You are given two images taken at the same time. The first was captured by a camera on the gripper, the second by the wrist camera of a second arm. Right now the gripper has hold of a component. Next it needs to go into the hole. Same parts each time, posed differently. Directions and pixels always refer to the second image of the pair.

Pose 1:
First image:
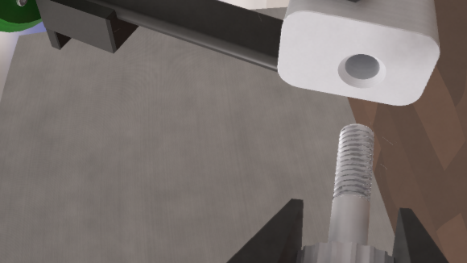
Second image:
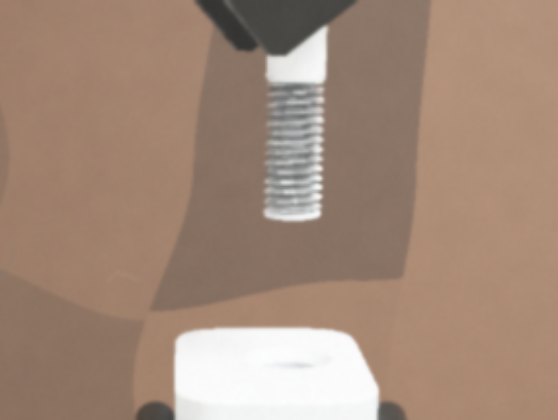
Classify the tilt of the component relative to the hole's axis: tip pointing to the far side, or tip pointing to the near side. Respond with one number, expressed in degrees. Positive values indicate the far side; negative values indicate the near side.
0.0

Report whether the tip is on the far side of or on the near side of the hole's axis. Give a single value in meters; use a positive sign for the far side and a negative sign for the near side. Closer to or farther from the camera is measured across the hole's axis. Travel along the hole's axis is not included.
0.000

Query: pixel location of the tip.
[292, 215]

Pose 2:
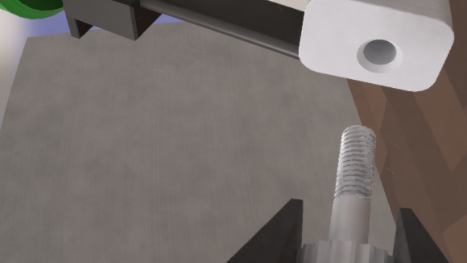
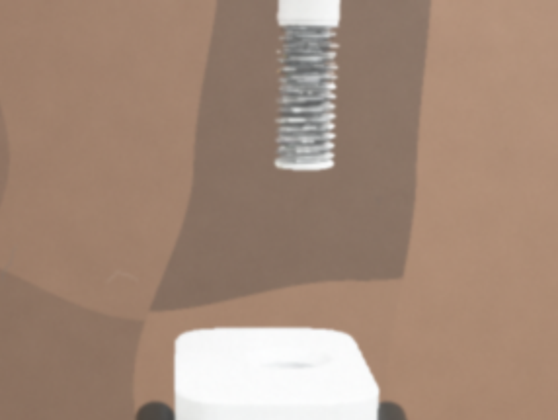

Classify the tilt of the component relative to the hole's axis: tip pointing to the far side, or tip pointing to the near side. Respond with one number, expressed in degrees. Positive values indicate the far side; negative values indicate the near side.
0.0

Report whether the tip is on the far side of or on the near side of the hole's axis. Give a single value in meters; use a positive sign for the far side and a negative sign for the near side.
-0.003

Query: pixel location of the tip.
[304, 165]
